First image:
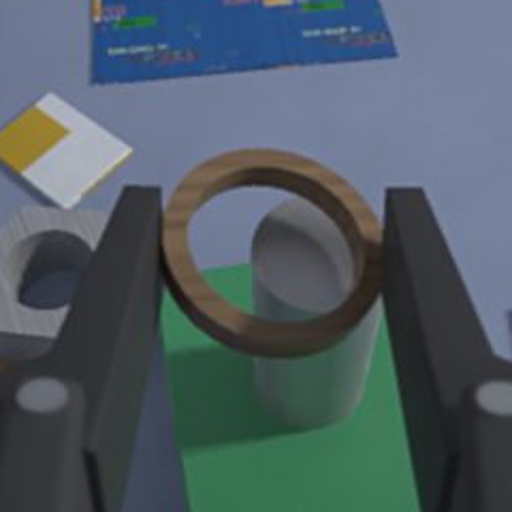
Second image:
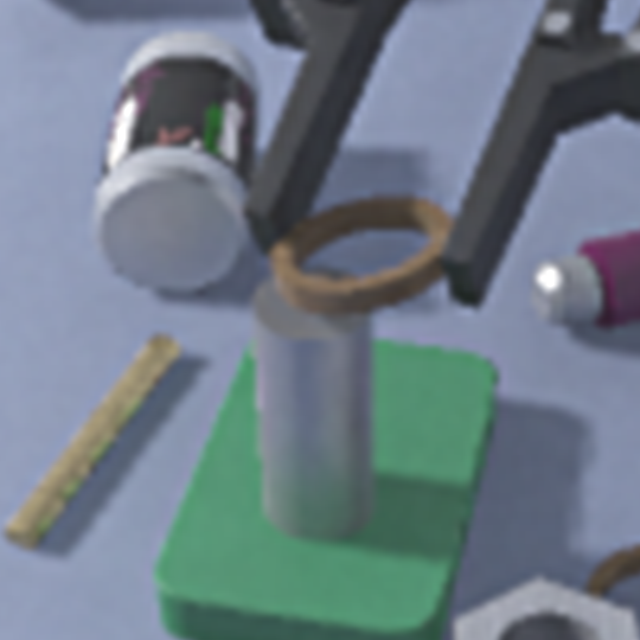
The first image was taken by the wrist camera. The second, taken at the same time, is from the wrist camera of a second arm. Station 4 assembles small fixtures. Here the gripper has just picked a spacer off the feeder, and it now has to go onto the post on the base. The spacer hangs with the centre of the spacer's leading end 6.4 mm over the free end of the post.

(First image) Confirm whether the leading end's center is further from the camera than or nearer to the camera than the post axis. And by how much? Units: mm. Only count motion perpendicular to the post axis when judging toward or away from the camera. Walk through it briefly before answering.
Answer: The first image: leading end at (269, 258), post at (322, 249)
The second image: leading end at (368, 266), post at (313, 302)
Let g be the gap along the axis, d the offset away from the first image's camera, and s the offset to the right in the first image
s ≈ -7.7 mm
In the first image it looks -1.9 mm out along the axis: 0.54 g + 0.84 d + 0.04 s = -1.9
In the second image it looks 6.0 mm out along the axis: 0.8 g - 0.53 d + 0.29 s = 6.0
Solving: g = 6.3 mm, d = -6.0 mm
So: 6.0 mm nearer
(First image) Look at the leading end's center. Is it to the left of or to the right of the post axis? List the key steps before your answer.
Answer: Leading end at (269, 258), post at (322, 249)
Gap along the axis ≈ 6.4 mm
Pushed straight on, it lands at (269, 281)
Its miss has a component of 51.5 px to the left
Scale that way ≈ 6.69 px/mm
Offset = 51.5 / 6.69 = 7.7 mm
So: left
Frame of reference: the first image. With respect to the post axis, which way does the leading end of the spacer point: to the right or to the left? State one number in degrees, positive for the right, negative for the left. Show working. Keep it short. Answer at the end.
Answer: Leading end at (269, 258)
10 mm back along its center line: (287, 220)
If it were straight, that would be at (269, 218)
The difference has a component of 17.7 px to the right
At about 7.53 px/mm, that's 17.7 / 7.53 = 2.4 mm
Its tail end leans asin(2.4 / 10) = 14° that way, so its leading end points to the left
So: -14
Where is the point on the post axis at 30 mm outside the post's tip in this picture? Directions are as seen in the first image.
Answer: (333, 120)
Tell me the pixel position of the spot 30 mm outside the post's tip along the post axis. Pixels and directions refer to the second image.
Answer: (308, 156)
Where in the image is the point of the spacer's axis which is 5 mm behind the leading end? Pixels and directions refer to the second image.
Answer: (361, 241)
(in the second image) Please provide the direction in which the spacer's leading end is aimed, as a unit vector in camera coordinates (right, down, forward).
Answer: [0.23, 0.72, 0.65]
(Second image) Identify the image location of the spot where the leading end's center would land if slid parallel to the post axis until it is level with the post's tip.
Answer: (368, 295)
